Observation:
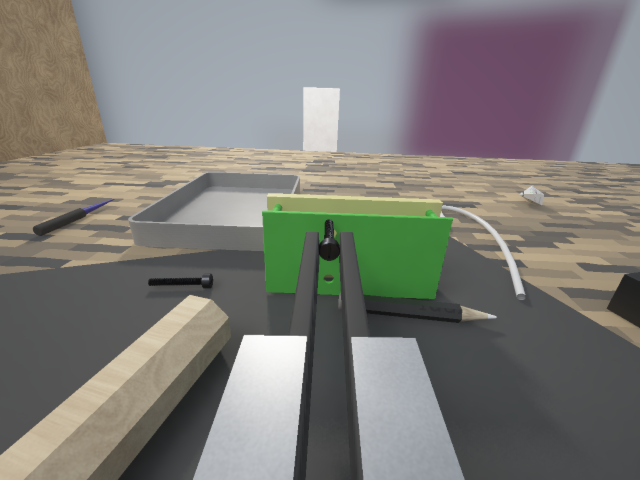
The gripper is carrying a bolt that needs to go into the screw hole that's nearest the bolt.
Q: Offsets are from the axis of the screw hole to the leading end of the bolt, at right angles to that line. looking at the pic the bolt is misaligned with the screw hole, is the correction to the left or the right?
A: to the right

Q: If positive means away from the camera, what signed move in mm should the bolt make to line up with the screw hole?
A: +7 mm

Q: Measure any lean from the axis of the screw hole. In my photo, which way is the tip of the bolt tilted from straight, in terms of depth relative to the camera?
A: Away from the camera

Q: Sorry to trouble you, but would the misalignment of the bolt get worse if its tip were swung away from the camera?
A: Yes

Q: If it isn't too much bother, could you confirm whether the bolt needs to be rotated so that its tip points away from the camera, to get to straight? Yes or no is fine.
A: No
